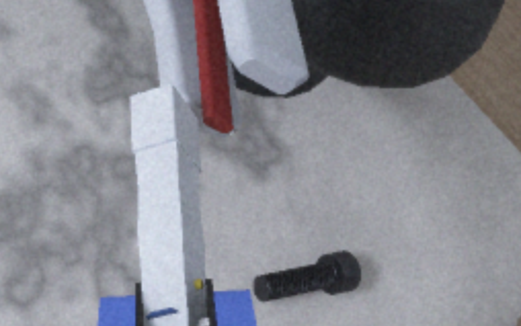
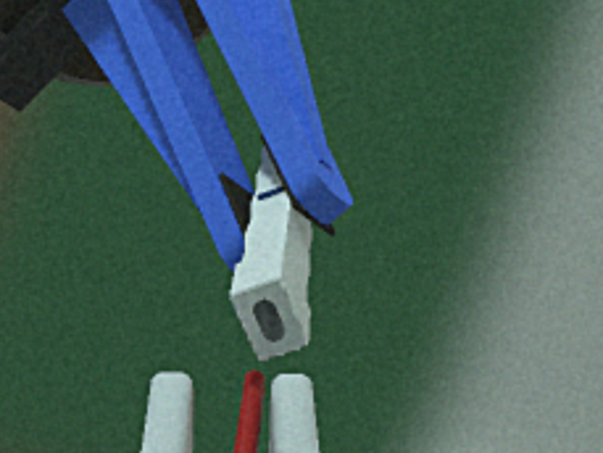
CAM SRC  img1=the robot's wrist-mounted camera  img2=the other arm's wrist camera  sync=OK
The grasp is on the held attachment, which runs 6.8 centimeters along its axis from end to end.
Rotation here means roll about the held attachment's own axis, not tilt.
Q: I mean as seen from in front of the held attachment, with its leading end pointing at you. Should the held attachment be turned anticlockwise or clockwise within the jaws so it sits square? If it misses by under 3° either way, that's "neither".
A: Anticlockwise
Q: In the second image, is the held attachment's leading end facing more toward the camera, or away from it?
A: Toward
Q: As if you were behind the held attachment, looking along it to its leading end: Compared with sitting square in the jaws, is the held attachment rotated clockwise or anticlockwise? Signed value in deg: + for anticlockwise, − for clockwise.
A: 22
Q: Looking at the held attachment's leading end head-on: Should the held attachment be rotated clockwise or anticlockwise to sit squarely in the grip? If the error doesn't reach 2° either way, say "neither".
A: Anticlockwise
